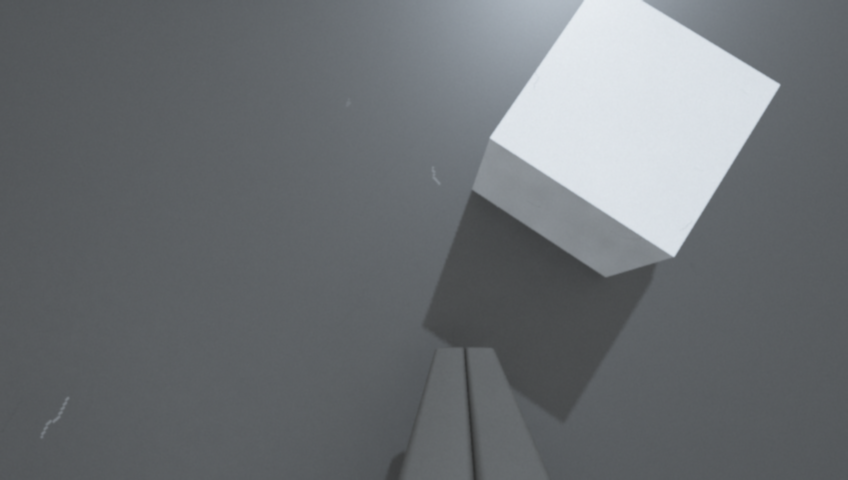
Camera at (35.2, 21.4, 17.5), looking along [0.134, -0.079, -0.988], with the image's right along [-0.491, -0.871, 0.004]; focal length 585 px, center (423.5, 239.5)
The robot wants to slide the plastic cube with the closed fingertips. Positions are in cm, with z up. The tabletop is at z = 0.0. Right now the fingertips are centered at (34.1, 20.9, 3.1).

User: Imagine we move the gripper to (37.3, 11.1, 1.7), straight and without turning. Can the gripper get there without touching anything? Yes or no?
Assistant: No

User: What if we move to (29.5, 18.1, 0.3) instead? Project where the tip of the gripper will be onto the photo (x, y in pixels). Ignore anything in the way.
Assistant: (624, 454)

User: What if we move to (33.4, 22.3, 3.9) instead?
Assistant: (428, 425)

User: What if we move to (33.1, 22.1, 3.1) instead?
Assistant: (438, 426)
